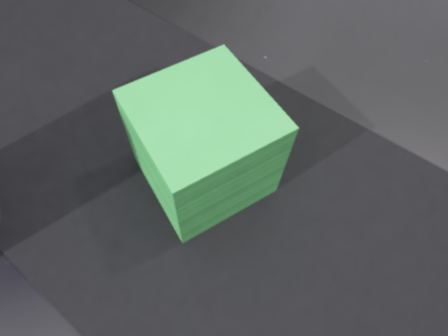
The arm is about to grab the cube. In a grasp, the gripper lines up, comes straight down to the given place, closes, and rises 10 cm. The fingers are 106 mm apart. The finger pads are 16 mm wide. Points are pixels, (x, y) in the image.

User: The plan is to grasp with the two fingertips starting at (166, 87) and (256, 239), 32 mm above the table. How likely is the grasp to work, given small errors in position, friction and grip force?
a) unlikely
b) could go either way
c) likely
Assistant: c
